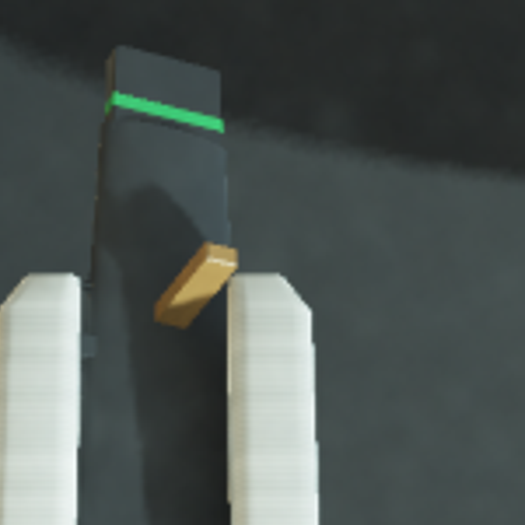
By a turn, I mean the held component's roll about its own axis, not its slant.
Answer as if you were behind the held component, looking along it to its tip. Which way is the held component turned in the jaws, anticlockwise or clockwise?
clockwise
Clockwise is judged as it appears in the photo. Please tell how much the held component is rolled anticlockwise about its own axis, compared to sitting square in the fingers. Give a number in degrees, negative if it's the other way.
-22.2
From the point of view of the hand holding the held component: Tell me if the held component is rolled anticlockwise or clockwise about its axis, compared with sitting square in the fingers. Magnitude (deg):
clockwise, 22.2°
